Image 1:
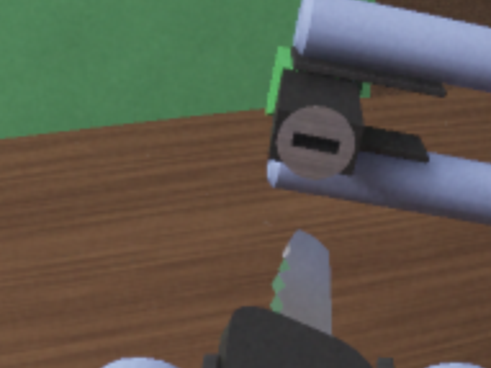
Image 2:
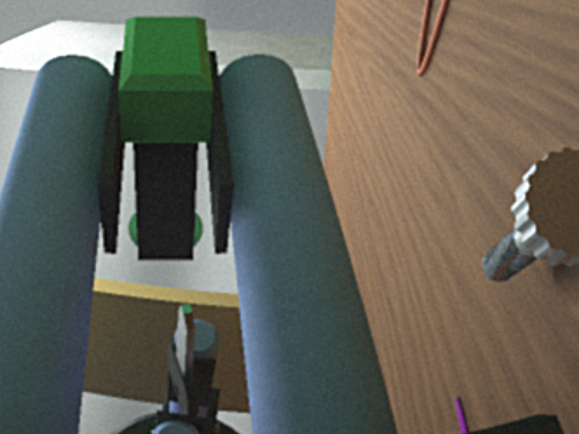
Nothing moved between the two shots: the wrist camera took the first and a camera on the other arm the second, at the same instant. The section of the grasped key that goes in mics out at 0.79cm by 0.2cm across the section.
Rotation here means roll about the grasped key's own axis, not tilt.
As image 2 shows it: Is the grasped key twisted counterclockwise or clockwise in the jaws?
counterclockwise

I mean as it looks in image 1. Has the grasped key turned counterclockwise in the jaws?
no

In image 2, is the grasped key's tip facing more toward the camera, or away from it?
toward

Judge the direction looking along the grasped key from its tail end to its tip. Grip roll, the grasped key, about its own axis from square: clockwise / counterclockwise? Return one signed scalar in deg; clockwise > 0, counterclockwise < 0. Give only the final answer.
+25
